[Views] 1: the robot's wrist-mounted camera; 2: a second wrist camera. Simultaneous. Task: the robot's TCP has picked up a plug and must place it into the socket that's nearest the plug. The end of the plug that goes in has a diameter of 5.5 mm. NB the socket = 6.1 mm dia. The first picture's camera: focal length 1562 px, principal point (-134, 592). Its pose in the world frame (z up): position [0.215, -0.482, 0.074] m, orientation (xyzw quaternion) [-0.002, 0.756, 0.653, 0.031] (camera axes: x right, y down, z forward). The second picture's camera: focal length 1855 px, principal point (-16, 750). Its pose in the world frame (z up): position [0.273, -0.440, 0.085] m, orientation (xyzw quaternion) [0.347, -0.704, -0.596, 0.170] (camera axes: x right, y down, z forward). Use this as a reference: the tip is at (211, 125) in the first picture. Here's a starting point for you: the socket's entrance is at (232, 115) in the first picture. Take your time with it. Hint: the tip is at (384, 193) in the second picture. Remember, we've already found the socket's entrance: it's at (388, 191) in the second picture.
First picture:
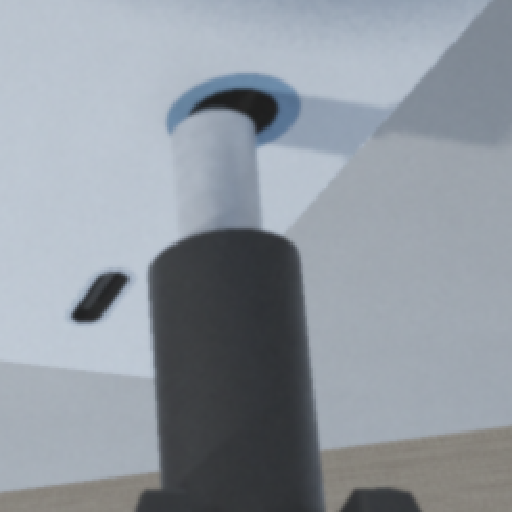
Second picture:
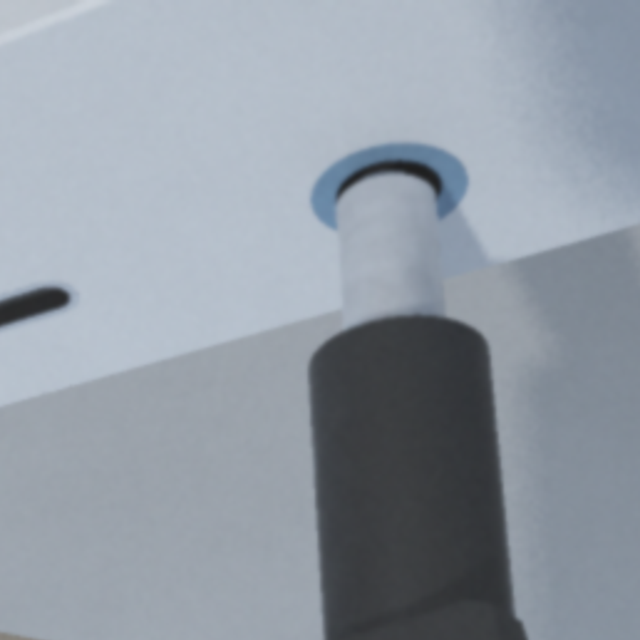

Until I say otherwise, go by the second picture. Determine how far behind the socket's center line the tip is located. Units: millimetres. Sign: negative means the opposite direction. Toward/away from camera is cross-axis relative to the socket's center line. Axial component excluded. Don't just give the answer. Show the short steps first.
The second picture: tip at (384, 193), socket at (388, 191)
The first picture: tip at (211, 125), socket at (232, 115)
Let g be the gap along the axis, d the offset away from the second picture's camera, and s the offset to the right in the second picture
s ≈ -0.2 mm
In the second picture it looks 0.0 mm out along the axis: 0.82 g + 0.58 d = 0.0
In the first picture it looks -1.4 mm across the axis (right is positive): 0.72 d + 0.7 s = -1.4
Solving: g = 1.2 mm, d = -1.8 mm
=> -1.8
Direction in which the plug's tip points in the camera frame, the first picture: [0.01, -0.94, 0.33]
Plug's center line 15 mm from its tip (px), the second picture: (403, 428)
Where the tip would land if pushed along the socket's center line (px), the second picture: (383, 173)
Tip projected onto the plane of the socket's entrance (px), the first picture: (210, 109)
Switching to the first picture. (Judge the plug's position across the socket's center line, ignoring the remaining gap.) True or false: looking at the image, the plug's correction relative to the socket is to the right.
True
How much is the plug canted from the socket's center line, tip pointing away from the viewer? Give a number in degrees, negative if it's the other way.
0
